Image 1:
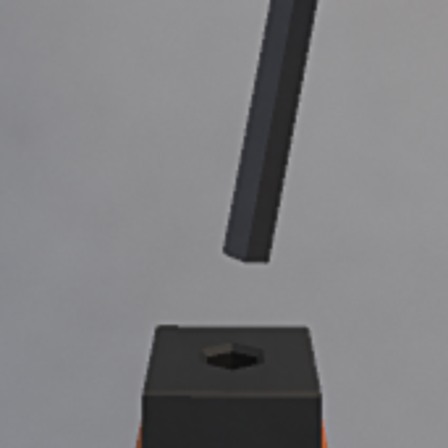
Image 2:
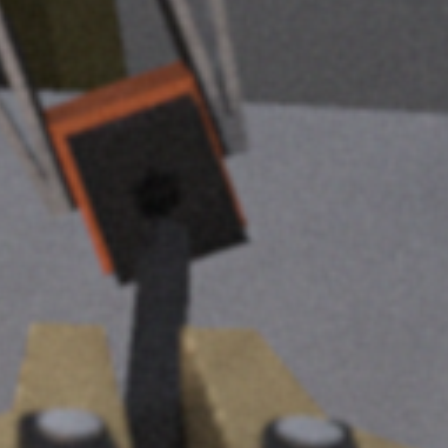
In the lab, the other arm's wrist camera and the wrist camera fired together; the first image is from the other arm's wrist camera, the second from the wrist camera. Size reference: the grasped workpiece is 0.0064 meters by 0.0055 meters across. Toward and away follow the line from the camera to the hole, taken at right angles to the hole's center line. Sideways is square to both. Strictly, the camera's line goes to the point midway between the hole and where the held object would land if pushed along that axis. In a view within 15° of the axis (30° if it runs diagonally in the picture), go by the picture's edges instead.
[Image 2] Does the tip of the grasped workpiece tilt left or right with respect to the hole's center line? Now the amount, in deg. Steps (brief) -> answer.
Tip at [165, 239]
50 mm back along its center line: [154, 440]
If it were straight, that would be at [249, 412]
The difference has a component of 98.2 px left
At about 10.77 px/mm, that's 98.2 / 10.77 = 9.1 mm
Its back end leans asin(9.1 / 50) = 10° that way, so its tip points right
=> 10 degrees right
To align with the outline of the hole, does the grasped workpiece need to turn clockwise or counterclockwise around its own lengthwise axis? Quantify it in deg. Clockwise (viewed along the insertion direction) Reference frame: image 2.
4 degrees counterclockwise
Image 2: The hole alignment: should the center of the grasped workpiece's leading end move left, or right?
right
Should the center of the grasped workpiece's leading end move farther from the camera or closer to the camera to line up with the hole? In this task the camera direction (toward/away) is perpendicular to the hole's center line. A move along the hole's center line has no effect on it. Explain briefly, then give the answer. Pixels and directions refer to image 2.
Image 2: tip at [165, 239], hole at [159, 197]
Image 1: tip at [246, 256], hole at [232, 356]
Let g be the gap along the axis, d the offset away from image 2's camera, and s the offset to the right in image 2
s ≈ -1.7 mm
In image 2 it looks 5.0 mm out along the axis: 0.31 g + 0.95 d + 0.01 s = 5.0
In image 1 it looks 10.6 mm out along the axis: 0.94 g + 0.35 d - 0.04 s = 10.6
Solving: g = 10.5 mm, d = 1.8 mm
=> closer
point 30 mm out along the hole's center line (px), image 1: [233, 90]
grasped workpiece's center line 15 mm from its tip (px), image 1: [270, 128]
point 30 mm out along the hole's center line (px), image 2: [198, 272]
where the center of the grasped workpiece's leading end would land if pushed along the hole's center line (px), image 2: [153, 214]
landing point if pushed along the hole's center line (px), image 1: [245, 349]
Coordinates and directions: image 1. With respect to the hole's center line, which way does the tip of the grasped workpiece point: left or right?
left
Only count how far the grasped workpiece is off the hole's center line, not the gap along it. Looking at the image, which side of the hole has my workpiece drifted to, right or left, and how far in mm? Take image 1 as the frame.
Right, 1.5 mm
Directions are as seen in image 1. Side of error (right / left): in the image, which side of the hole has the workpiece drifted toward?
Right
